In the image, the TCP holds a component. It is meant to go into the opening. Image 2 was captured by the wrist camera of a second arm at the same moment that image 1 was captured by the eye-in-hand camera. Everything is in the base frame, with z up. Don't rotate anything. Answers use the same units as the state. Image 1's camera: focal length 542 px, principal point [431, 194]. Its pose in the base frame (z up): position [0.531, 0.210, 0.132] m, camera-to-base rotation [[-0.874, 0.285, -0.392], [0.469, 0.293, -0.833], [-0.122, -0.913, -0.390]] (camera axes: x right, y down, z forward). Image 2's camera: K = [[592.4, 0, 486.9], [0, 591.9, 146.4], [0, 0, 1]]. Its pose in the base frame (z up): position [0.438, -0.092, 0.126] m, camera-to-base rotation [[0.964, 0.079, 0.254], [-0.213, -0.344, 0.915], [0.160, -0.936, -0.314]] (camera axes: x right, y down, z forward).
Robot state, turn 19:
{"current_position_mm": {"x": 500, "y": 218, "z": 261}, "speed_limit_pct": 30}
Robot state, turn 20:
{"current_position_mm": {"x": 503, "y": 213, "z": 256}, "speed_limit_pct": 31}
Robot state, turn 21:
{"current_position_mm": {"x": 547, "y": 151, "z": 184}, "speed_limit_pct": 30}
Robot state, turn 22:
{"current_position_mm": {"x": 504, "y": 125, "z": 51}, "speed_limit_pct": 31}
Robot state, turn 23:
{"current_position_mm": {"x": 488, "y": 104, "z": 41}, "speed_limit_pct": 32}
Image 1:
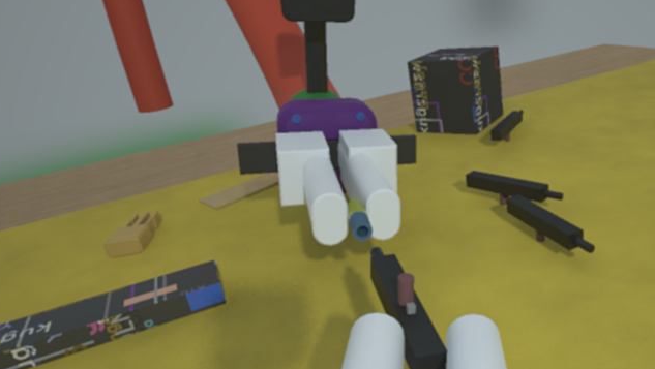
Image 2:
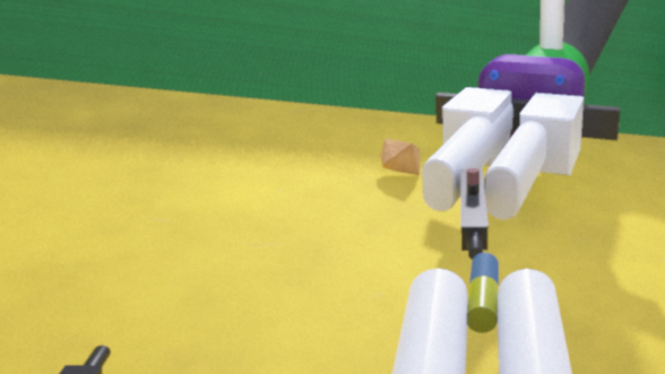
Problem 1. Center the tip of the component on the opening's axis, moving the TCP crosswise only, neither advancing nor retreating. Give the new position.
{"x": 490, "y": 103, "z": 45}
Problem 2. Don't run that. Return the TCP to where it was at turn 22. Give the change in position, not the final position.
{"x": 16, "y": 21, "z": 10}
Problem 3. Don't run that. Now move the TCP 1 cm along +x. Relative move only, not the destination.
{"x": 10, "y": 0, "z": 0}
